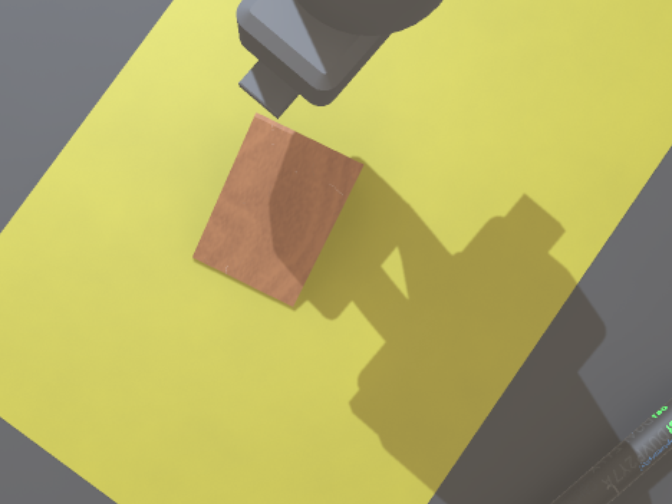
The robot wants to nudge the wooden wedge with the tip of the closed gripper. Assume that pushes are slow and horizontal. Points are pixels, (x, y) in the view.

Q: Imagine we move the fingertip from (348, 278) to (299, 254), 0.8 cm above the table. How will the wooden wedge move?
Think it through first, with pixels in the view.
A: In the view, it goes mostly left.
The center of mass is at (284, 194).
The push's line passes below the center of mass.
Pushing left, below the center of mass, turns it clockwise.
Answer: It slides, and turns clockwise by about 15° (seen from above).
